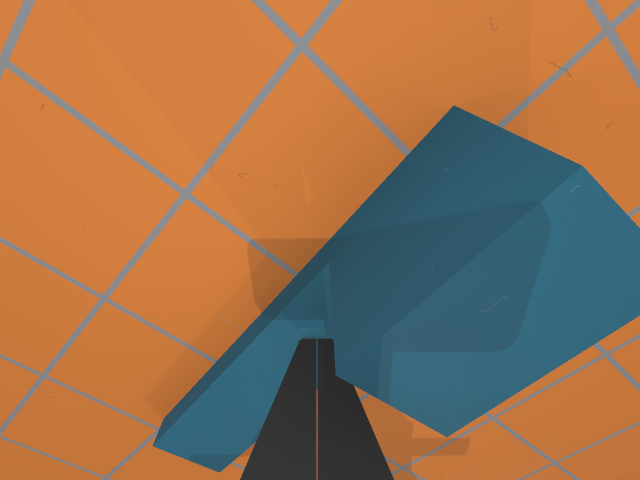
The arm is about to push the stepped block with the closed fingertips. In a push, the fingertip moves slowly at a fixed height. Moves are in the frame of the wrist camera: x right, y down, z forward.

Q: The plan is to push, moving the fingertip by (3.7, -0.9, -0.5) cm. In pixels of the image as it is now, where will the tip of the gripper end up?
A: (440, 317)

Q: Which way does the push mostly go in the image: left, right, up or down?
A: right

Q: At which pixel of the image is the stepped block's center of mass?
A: (369, 308)

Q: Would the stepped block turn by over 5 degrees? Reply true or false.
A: true

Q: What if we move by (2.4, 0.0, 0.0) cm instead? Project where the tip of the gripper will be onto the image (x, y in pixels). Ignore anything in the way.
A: (394, 343)

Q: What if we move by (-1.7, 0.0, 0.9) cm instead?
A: (264, 335)

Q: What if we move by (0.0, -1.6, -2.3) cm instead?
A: (316, 304)

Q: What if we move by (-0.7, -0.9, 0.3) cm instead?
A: (294, 312)

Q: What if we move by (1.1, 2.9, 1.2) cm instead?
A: (350, 417)
